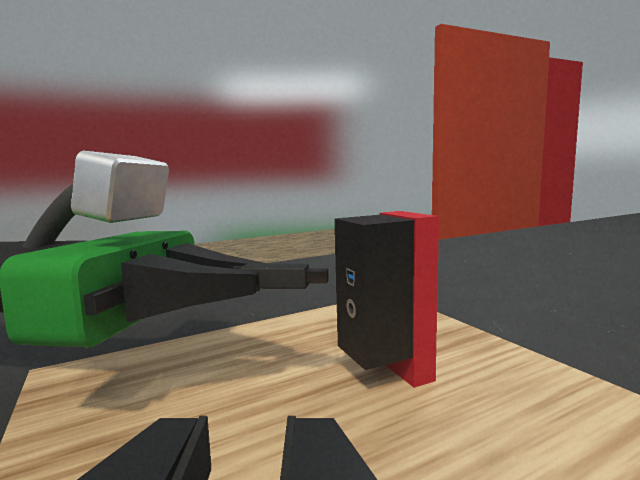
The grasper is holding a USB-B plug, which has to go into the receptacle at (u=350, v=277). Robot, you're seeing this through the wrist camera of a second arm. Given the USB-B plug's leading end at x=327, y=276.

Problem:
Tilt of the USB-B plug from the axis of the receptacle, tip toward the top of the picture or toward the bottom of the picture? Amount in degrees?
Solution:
Down, 9°

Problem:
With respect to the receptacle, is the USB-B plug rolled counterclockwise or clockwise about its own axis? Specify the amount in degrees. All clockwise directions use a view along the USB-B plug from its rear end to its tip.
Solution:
Hard to tell from this view: probably between 6° clockwise and 29° counterclockwise. A closer look or another angle would help.

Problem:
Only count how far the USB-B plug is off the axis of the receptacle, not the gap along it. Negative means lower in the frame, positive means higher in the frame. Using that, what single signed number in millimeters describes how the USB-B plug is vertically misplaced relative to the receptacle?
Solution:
+2.8 mm

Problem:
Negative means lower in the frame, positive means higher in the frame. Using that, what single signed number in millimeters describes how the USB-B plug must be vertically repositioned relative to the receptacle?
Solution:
-2.8 mm

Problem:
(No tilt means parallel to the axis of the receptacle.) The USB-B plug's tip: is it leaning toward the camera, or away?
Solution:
toward

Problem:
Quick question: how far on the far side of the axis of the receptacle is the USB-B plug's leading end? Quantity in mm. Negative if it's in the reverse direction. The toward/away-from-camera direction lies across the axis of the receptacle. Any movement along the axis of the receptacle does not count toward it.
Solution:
-9.8

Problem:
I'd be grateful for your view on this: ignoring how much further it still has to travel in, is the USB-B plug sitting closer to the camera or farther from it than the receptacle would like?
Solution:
closer

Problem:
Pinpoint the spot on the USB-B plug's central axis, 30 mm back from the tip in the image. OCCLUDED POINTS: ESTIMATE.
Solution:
x=277, y=275

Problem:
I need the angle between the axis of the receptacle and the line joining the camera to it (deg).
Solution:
63°

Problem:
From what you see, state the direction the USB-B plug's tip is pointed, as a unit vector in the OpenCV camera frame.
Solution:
[0.99, -0.01, -0.16]

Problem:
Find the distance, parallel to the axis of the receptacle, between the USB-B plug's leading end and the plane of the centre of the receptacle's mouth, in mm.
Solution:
19.4 mm

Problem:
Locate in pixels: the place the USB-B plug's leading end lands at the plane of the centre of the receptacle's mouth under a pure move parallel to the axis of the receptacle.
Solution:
x=357, y=271
